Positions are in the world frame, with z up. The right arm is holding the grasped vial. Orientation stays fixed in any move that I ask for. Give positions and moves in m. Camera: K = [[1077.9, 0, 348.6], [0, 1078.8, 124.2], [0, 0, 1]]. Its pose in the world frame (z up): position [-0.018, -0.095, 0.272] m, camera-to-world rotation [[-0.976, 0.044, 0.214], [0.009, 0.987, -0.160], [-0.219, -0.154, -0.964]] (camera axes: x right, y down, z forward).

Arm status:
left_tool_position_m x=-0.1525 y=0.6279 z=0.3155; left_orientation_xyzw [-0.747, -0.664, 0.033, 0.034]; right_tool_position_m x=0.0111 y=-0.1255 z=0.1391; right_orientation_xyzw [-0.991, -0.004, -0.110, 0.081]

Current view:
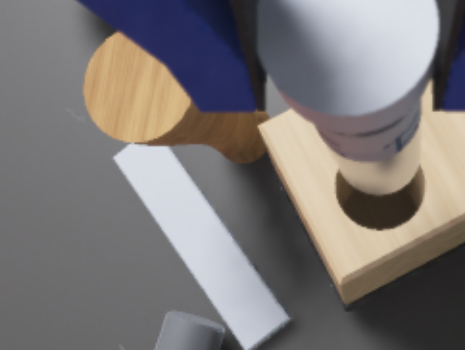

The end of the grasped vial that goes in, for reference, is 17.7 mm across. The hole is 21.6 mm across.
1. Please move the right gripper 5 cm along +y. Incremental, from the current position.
x=0.0000 y=0.0500 z=0.0000
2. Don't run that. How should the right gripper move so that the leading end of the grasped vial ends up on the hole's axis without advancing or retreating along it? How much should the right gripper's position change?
x=-0.0004 y=0.0001 z=-0.0001
